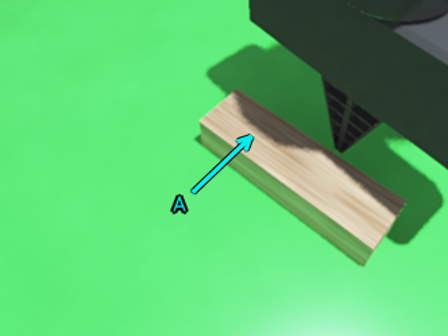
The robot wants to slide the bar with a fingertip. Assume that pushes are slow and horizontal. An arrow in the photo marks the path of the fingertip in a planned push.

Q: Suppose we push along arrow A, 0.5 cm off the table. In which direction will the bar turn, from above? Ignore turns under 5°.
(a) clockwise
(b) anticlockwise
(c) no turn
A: a
